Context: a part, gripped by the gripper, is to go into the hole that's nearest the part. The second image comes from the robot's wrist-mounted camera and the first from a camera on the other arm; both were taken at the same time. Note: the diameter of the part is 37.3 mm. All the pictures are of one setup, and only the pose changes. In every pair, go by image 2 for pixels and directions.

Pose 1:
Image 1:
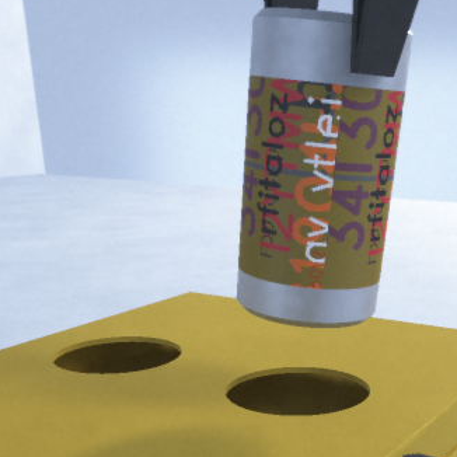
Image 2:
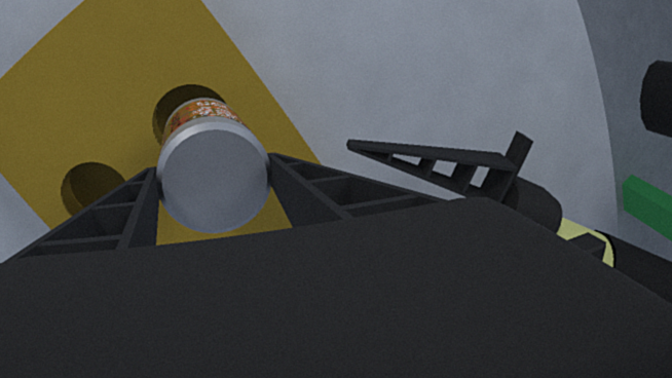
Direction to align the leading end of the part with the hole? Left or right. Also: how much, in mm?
left, 6.5 mm
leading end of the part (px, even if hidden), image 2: (203, 137)
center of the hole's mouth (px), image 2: (191, 123)
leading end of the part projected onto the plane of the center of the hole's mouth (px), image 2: (204, 123)
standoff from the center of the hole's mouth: 24.8 mm

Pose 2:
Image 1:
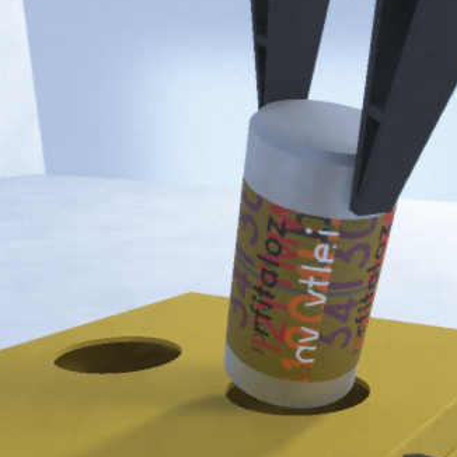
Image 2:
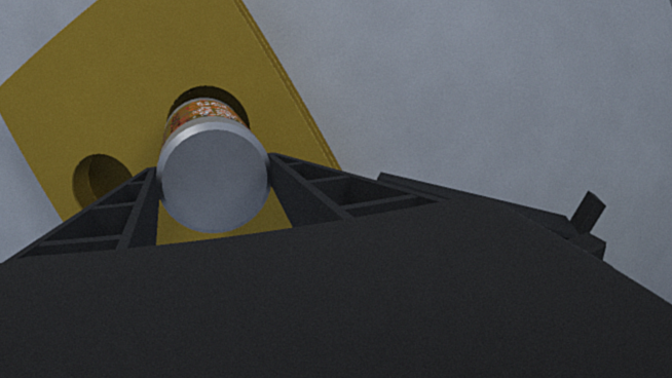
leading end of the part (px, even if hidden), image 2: (203, 137)
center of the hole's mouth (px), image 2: (207, 129)
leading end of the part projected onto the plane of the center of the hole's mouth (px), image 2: (207, 134)
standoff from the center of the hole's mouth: 5.6 mm

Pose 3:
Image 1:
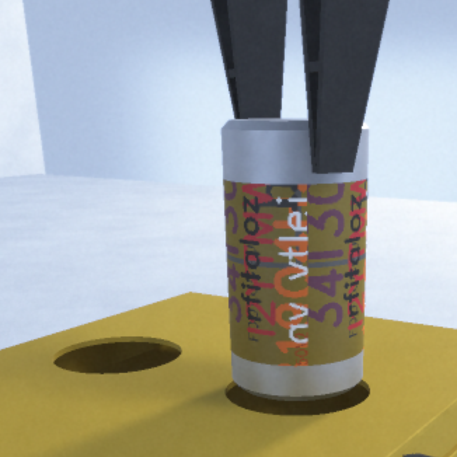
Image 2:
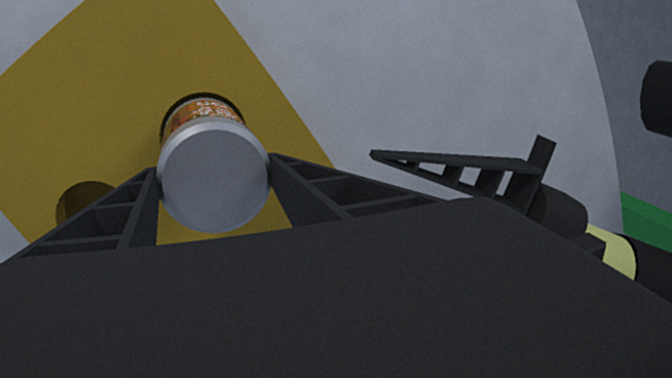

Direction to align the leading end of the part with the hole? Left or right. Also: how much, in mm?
0.0 mm
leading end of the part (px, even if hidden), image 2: (203, 137)
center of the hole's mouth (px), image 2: (203, 136)
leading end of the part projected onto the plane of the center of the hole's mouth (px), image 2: (203, 136)
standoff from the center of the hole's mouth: 2.6 mm

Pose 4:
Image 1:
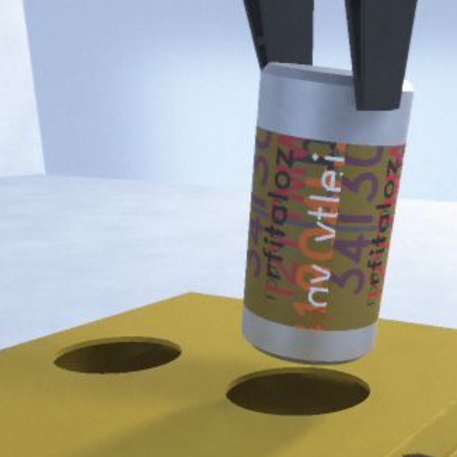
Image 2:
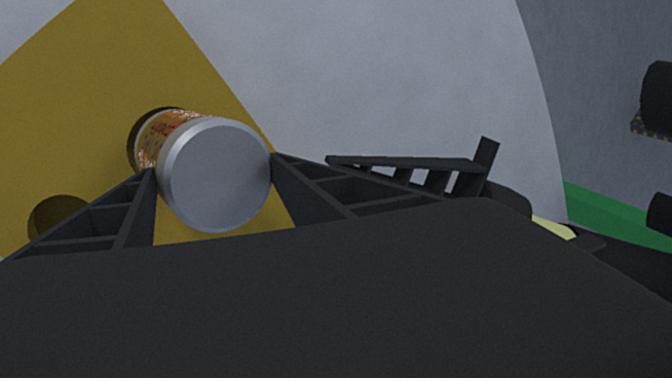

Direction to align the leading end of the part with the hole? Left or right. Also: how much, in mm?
left, 0.9 mm
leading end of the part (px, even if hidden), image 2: (173, 149)
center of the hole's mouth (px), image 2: (168, 148)
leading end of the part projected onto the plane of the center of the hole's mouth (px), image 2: (170, 142)
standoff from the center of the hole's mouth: 13.9 mm

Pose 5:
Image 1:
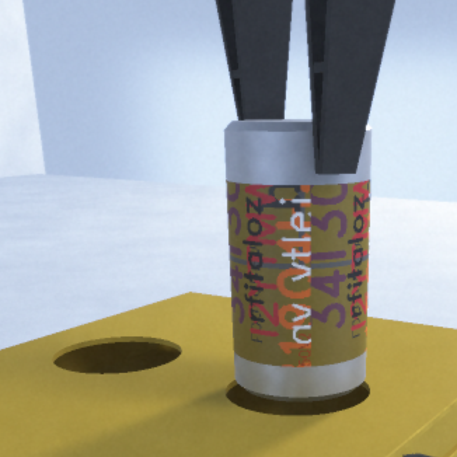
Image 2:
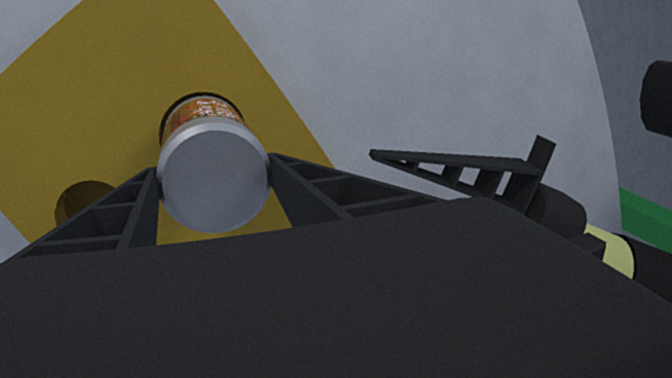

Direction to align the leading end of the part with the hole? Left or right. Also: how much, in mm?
left, 0.4 mm
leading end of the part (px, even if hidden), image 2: (204, 135)
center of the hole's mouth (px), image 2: (202, 135)
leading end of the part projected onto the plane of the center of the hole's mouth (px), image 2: (203, 134)
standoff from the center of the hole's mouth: 2.4 mm

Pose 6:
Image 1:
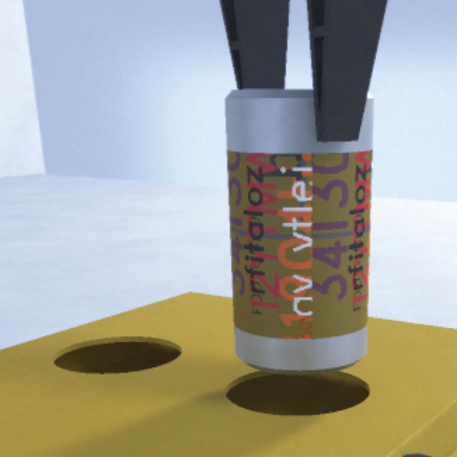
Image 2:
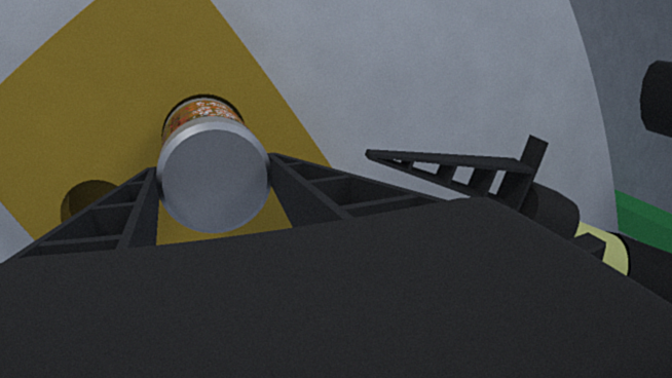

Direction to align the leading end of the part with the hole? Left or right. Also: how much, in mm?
right, 0.9 mm
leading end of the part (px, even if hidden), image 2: (203, 137)
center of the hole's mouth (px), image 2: (204, 136)
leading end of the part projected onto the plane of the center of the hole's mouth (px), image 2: (202, 133)
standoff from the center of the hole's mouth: 9.4 mm
